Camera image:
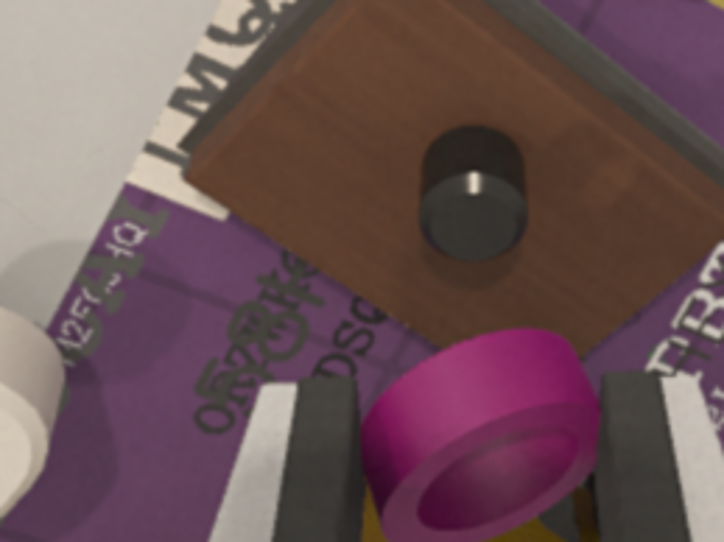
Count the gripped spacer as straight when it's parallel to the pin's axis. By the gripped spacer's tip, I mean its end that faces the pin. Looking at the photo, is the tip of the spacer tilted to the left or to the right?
To the left.
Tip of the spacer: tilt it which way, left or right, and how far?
21° to the right
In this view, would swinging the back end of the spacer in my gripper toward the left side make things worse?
No
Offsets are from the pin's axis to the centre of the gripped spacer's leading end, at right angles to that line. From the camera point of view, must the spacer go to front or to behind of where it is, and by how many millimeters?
To behind, 13.4 mm
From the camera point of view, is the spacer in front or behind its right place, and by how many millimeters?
In front, 13.4 mm
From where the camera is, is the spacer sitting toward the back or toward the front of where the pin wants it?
front
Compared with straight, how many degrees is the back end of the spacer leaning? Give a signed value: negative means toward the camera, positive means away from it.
+14°
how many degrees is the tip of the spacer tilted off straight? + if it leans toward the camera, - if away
+14°
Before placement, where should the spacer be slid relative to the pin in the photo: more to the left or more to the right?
It should be slid more to the right.
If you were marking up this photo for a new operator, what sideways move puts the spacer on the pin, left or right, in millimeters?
Right, 0.7 mm
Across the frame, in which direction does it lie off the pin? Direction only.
left
